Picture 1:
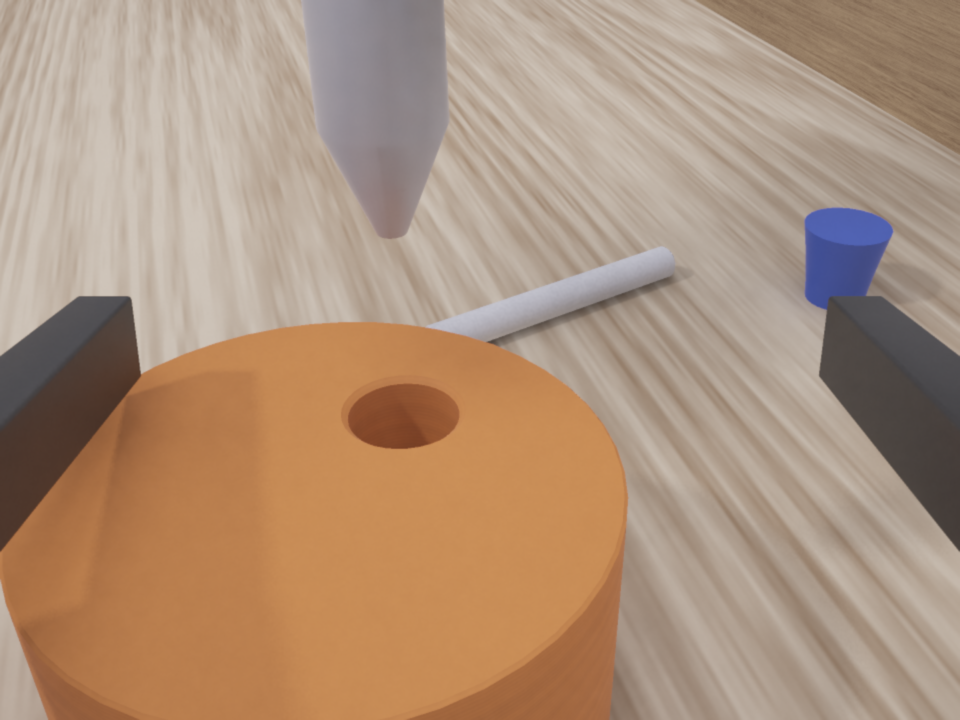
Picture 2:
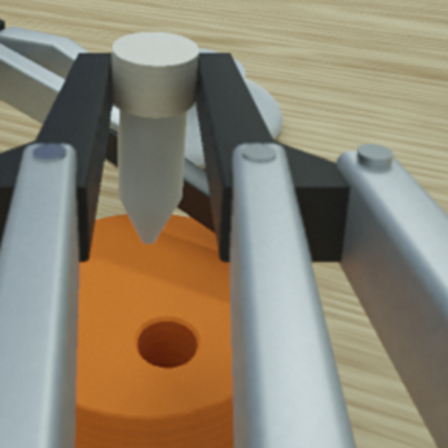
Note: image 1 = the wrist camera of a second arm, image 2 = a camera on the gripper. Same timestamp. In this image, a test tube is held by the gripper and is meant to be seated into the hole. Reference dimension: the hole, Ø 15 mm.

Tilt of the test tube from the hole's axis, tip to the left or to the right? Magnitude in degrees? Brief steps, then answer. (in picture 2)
Tip at (148, 239)
30 mm back along its center line: (152, 125)
If it were straight, that would be at (147, 125)
The difference has a component of 5.0 px to the right
At about 4.73 px/mm, that's 5.0 / 4.73 = 1.1 mm
Its top leans asin(1.1 / 30) = 2° that way, so its tip points to the left
Answer: 2° left

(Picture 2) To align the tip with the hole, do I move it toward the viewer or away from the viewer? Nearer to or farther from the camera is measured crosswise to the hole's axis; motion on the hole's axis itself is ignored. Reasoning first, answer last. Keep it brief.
Picture 2: tip at (148, 239), hole at (167, 341)
Picture 1: tip at (392, 232), hole at (403, 410)
Let g be the gap along the axis, d the offset away from picture 2's camera, and s the offset to the right in picture 2
s ≈ -4.6 mm
In picture 2 it looks 22.1 mm out along the axis: 0.69 g + 0.73 d + 0.01 s = 22.1
In picture 1 it looks 20.4 mm out along the axis: 0.81 g - 0.31 d + 0.5 s = 20.4
Solving: g = 29.1 mm, d = 2.8 mm
Answer: toward
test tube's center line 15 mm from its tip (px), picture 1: (381, 103)
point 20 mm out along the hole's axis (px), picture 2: (167, 278)
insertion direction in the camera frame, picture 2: [0.00, 0.90, 0.44]
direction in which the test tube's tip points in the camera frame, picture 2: [-0.03, 0.90, 0.44]
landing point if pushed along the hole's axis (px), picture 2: (148, 332)
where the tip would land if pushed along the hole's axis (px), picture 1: (404, 435)

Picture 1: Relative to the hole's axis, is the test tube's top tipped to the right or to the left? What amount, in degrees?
1° left

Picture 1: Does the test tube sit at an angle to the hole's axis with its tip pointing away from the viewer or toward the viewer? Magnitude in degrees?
2° toward

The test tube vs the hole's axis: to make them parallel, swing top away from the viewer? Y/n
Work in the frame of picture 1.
no
